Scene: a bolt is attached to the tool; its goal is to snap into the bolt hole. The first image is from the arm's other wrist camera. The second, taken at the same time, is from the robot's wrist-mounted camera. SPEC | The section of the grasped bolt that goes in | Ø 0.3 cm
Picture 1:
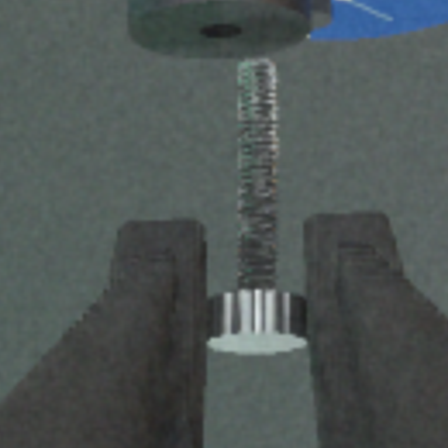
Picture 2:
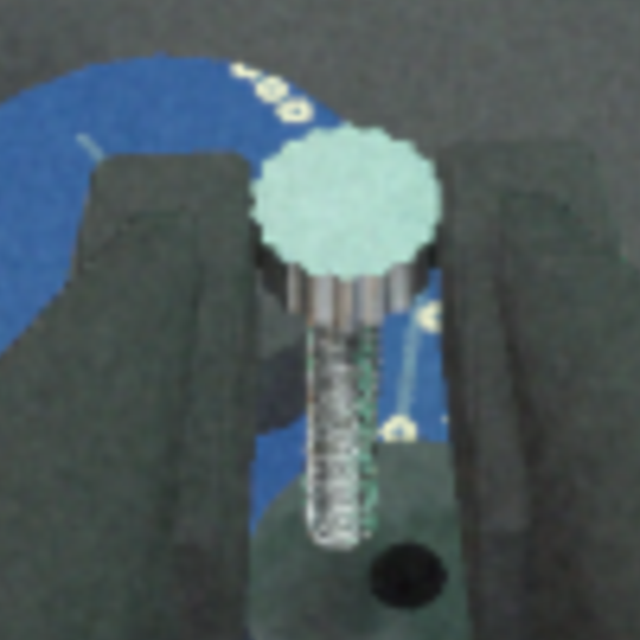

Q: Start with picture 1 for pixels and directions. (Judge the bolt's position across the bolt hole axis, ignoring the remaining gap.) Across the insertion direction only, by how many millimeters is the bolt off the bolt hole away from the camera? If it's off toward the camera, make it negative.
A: +1.3 mm
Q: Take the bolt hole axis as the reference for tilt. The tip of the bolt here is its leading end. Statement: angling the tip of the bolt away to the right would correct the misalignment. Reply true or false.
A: false
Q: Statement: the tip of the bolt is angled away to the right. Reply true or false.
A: true
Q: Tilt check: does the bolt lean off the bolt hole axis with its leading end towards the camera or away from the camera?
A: away
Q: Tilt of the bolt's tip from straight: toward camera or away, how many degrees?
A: Away, 3°
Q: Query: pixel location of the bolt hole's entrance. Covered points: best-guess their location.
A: [220, 31]
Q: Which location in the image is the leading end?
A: [257, 63]
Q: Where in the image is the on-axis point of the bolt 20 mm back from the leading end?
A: [256, 332]
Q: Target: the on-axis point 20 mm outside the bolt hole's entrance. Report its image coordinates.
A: [226, 301]
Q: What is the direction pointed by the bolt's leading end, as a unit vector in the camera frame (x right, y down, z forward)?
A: [-0.02, -0.89, 0.45]
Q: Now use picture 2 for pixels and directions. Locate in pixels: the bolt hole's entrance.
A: [407, 575]
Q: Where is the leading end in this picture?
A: [339, 519]
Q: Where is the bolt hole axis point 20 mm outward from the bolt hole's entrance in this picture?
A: [403, 253]
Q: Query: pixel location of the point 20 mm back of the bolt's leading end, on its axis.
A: [346, 213]
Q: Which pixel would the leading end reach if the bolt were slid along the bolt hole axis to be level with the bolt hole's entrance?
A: [340, 552]
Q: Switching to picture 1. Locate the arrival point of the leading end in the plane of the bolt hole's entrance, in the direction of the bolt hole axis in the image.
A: [257, 35]
